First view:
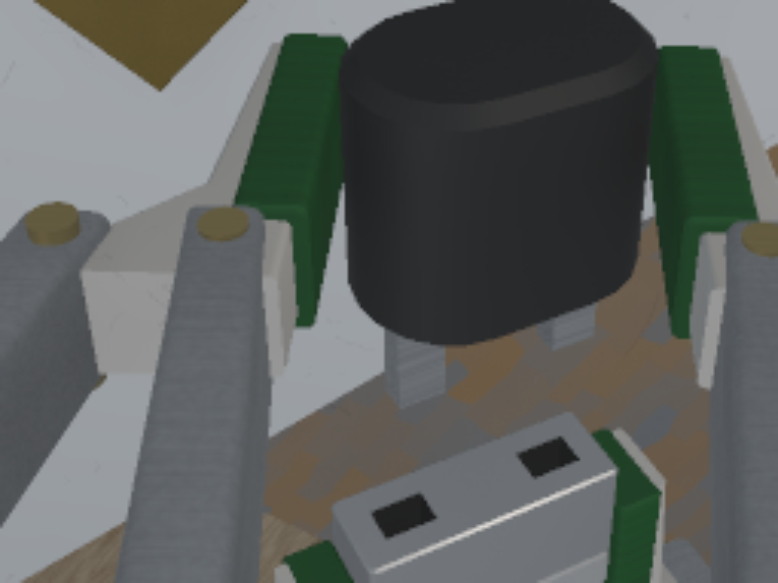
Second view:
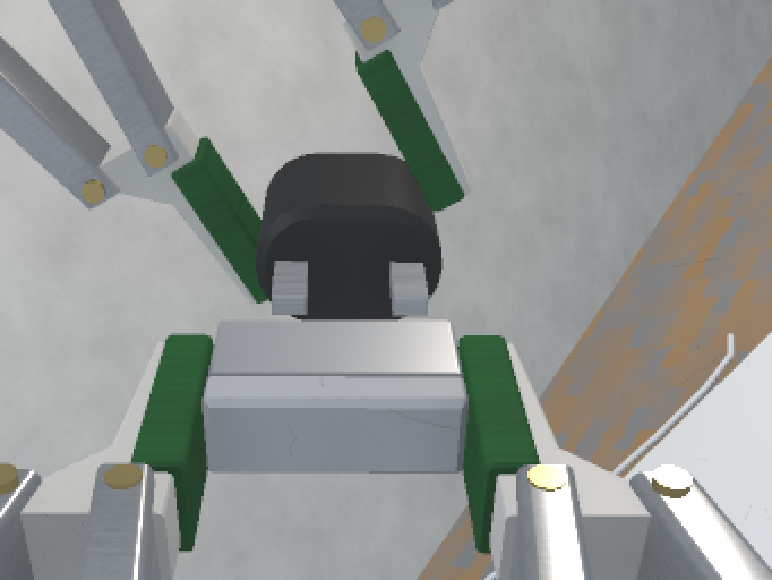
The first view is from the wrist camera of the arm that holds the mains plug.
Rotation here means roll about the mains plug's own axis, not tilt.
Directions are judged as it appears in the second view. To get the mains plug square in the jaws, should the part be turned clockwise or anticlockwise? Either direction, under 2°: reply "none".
anticlockwise
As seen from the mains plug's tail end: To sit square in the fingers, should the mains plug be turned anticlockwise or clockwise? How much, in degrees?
clockwise, 30°
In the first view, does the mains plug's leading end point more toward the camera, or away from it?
away
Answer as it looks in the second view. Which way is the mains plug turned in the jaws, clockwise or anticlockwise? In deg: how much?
clockwise, 30°
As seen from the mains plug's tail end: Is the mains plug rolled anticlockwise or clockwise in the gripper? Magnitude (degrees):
anticlockwise, 30°
